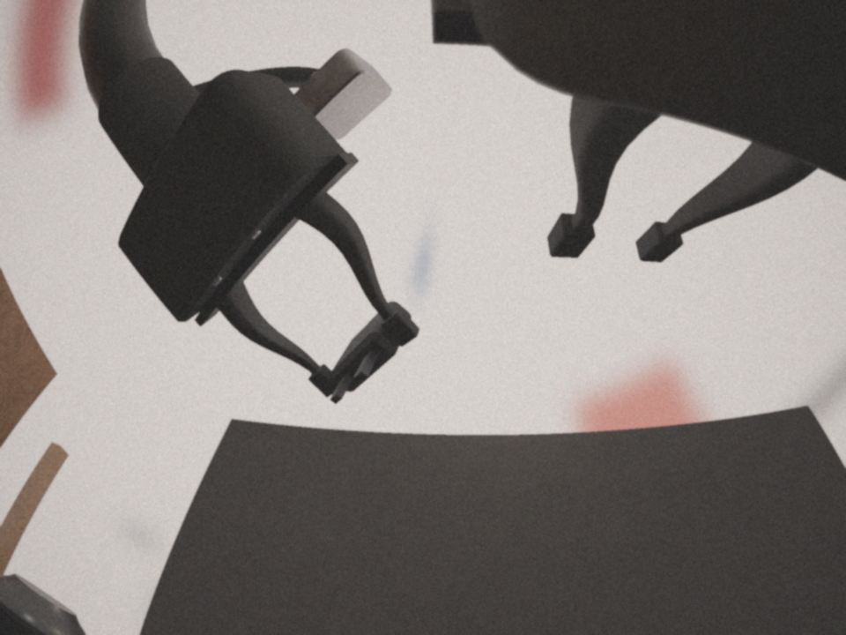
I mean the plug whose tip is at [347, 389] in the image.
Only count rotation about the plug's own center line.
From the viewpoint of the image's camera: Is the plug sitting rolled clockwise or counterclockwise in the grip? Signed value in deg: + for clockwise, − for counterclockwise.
-7.9

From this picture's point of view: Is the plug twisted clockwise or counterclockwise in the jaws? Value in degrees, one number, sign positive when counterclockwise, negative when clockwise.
7.9

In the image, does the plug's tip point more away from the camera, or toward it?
Toward
